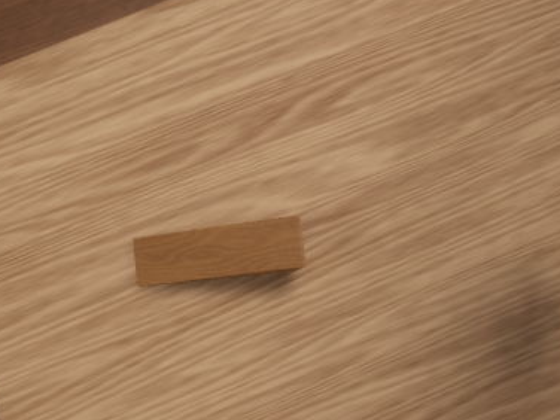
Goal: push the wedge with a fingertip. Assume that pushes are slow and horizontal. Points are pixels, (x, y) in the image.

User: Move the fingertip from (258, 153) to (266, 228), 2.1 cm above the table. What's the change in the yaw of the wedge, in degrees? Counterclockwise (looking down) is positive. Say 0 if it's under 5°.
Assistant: -13
